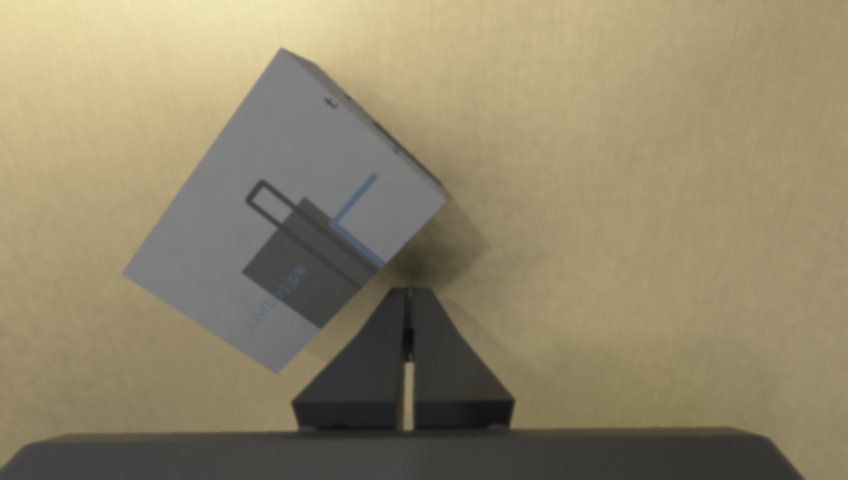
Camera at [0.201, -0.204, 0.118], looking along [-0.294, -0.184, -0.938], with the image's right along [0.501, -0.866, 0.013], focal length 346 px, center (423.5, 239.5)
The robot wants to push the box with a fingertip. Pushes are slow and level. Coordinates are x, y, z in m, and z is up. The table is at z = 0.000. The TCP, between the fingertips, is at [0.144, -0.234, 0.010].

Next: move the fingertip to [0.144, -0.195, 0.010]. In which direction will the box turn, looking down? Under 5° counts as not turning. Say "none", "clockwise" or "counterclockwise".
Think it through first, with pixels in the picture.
The push goes from [411, 303] to [309, 254].
In the picture, it goes mostly left.
The center of mass is at [295, 223]. Projected to the push's height, it's at [299, 219].
The push's line passes below the center of mass.
Pushing left, below the center of mass, turns it clockwise.
Answer: clockwise
